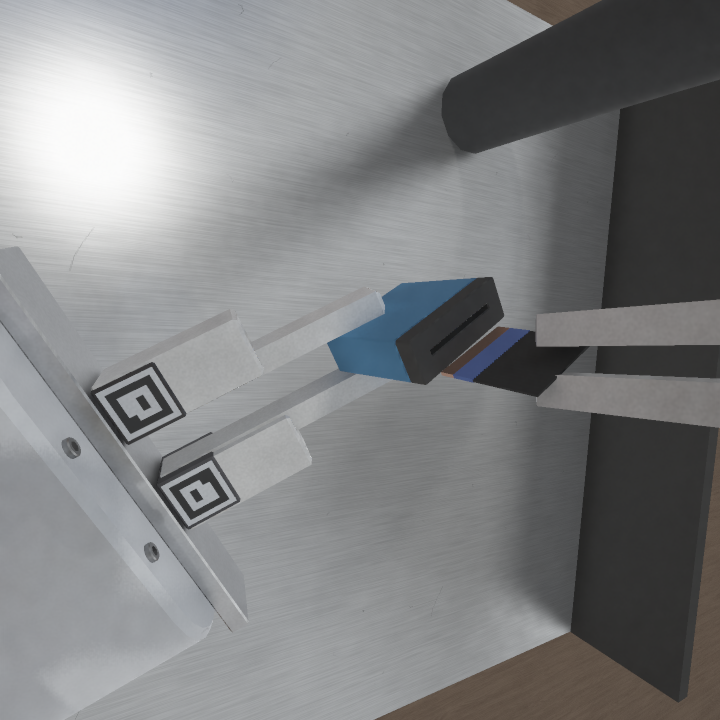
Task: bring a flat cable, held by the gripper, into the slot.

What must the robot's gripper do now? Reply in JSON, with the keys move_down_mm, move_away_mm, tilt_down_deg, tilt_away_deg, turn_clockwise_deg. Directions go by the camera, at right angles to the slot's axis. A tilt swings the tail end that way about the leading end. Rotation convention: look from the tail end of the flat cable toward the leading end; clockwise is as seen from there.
{"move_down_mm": -5.5, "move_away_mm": -2.8, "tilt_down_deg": -4, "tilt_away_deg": -1, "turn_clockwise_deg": -1}
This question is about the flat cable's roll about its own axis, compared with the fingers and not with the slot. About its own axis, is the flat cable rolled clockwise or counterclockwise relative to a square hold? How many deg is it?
29 deg counterclockwise
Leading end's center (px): (470, 349)
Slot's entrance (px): (461, 328)
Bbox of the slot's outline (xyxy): [430, 303, 488, 355]
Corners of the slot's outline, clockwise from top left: (430, 350), (487, 303), (488, 308), (432, 355)
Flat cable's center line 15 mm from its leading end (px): (520, 358)
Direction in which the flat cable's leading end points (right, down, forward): [-0.61, -0.15, 0.78]
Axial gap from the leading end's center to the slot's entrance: 1 mm
